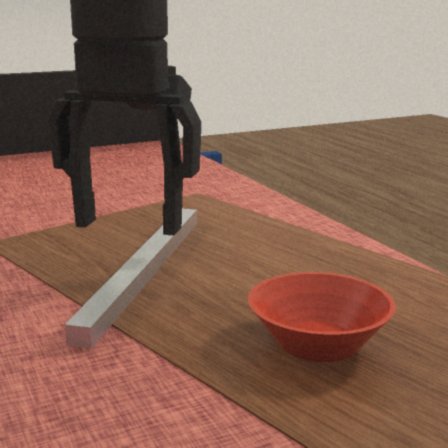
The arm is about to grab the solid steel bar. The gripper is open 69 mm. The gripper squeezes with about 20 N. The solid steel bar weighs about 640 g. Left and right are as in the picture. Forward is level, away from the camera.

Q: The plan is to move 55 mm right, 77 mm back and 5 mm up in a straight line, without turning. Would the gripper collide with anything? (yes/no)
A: no
